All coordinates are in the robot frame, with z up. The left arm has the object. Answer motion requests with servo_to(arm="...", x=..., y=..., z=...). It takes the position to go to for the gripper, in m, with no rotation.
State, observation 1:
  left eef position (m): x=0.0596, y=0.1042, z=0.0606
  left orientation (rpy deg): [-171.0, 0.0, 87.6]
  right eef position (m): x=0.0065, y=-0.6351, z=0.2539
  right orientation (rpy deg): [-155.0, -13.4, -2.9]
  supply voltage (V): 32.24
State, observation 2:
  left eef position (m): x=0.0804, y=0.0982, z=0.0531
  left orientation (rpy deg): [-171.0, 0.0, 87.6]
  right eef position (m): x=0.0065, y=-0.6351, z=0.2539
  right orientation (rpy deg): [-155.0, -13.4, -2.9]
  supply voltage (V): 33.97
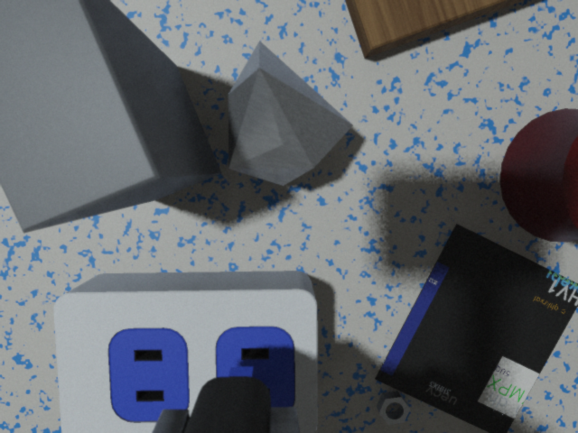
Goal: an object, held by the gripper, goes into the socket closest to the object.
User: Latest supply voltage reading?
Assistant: 33.97 V
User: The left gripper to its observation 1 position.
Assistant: servo_to(arm="left", x=0.0596, y=0.1042, z=0.0606)
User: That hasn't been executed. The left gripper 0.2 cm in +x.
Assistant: servo_to(arm="left", x=0.0824, y=0.0982, z=0.0531)
